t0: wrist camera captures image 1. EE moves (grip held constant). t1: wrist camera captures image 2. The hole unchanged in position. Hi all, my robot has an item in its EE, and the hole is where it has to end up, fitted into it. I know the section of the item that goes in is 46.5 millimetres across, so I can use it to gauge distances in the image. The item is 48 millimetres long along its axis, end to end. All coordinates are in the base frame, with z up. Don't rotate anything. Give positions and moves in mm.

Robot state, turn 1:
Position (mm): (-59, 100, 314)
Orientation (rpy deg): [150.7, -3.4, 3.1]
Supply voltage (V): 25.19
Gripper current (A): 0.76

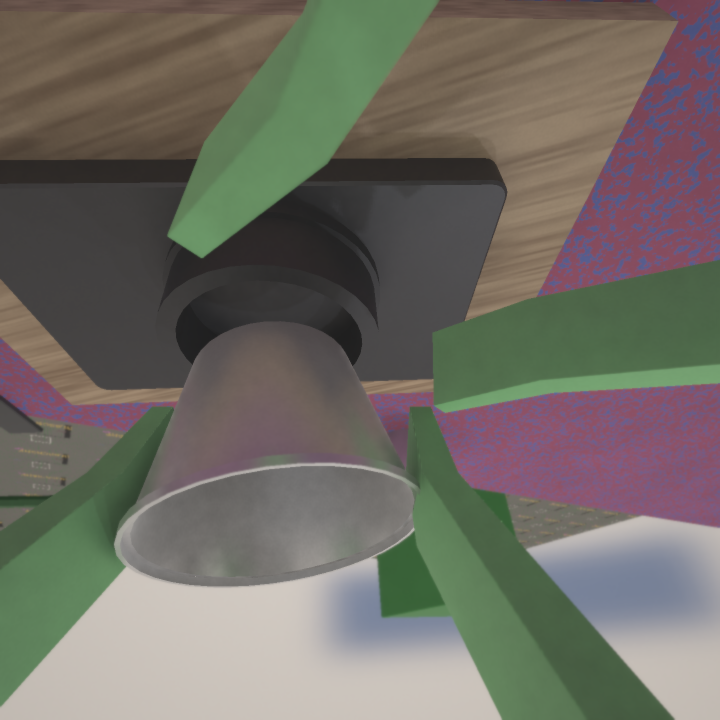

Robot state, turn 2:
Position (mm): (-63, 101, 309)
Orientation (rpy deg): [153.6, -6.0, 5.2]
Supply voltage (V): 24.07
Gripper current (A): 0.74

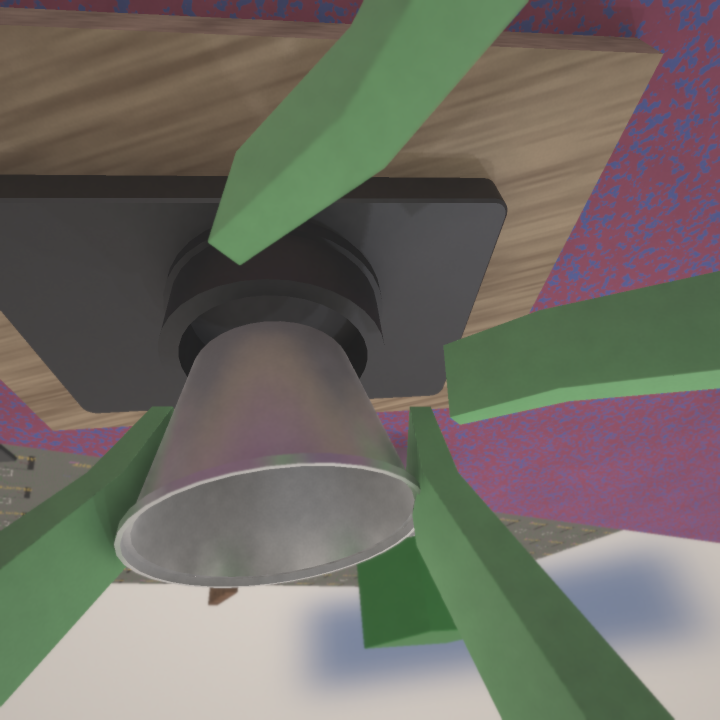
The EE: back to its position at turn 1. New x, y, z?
(-59, 100, 314)

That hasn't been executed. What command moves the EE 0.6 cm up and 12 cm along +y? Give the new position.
(-63, 221, 315)
